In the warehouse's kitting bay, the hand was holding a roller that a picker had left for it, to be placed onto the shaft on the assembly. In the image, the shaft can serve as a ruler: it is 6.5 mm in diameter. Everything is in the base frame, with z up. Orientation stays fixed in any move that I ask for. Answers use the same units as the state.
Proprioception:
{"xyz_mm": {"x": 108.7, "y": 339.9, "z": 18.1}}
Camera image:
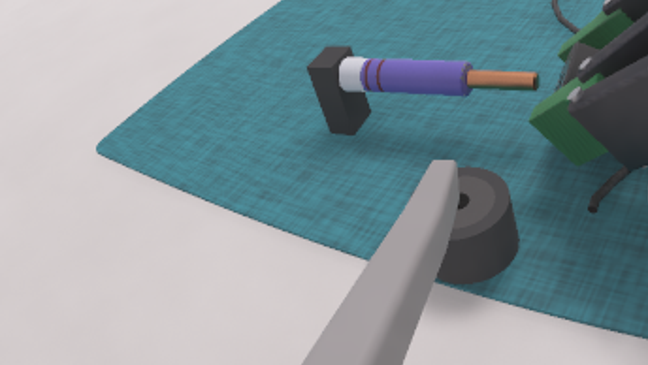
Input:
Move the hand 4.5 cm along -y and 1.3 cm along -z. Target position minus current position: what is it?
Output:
{"x": 0.0, "y": -45.0, "z": -13.0}
